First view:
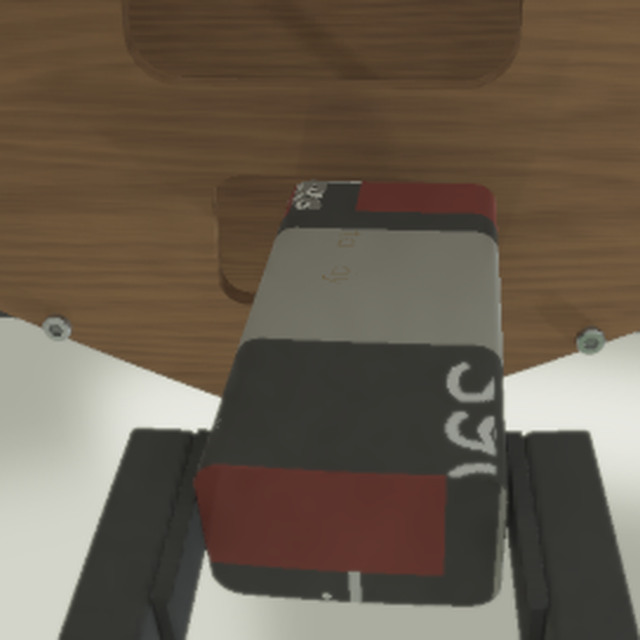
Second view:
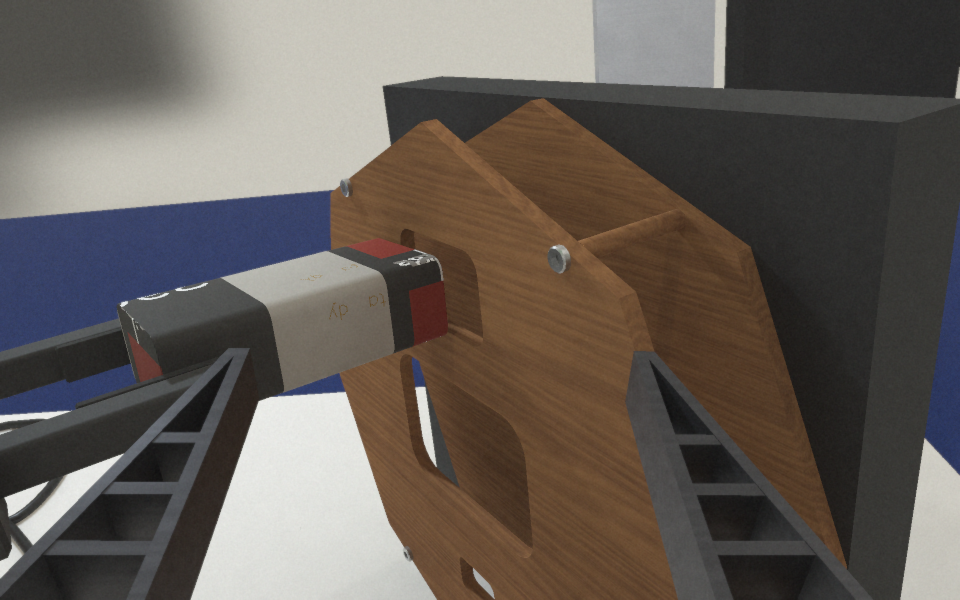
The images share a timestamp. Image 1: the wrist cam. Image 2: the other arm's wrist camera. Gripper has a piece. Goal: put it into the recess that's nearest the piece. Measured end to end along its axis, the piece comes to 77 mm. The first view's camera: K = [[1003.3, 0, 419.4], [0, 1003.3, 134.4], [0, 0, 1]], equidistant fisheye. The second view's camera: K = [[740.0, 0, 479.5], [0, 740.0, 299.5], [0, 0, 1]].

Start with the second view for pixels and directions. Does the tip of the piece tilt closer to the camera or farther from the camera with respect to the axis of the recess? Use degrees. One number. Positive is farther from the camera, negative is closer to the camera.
+4
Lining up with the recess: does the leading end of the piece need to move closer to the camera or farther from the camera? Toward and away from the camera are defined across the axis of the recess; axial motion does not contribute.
closer
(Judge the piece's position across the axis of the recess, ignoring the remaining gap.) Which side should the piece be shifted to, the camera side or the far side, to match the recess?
The camera side, 14 mm.
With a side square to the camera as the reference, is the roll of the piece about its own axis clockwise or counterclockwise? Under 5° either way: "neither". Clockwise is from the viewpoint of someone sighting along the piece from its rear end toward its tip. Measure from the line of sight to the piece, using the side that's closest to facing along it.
clockwise
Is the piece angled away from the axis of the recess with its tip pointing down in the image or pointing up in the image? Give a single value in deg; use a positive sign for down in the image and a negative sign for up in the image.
+1
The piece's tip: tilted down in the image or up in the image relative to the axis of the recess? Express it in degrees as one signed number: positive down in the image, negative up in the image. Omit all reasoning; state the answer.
+1
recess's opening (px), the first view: (322, 244)
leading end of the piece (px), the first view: (393, 239)
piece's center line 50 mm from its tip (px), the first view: (369, 407)
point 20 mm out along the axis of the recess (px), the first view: (313, 297)
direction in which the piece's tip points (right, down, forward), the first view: [0.05, -0.40, 0.91]
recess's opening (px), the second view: (439, 285)
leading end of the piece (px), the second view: (409, 284)
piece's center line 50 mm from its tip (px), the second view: (251, 332)
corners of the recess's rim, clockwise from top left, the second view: (398, 225), (474, 254), (485, 352), (410, 310)
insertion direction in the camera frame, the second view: [0.82, -0.29, 0.49]
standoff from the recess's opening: 3 mm
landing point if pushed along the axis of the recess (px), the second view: (417, 282)
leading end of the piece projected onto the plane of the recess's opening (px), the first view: (393, 233)
